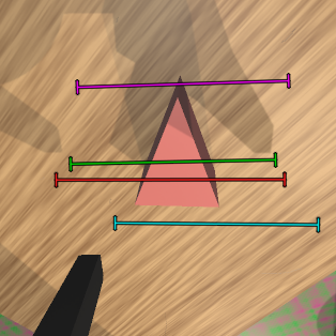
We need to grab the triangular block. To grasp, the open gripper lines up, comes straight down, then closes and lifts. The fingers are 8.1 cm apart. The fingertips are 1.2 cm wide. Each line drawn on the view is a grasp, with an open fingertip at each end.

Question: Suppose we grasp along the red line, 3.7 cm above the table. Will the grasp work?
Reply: No.
